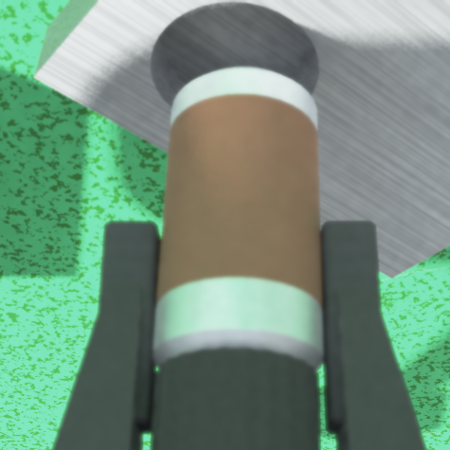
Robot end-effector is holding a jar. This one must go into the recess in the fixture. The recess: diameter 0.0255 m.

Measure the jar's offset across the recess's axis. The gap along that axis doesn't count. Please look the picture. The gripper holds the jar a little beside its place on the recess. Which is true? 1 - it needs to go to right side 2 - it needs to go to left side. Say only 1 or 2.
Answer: 2

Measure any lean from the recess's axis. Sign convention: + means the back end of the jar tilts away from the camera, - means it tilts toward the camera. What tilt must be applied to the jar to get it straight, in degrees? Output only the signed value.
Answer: -9

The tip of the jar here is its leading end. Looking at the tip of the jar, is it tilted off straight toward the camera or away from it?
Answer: Toward

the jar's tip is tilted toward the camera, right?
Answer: yes
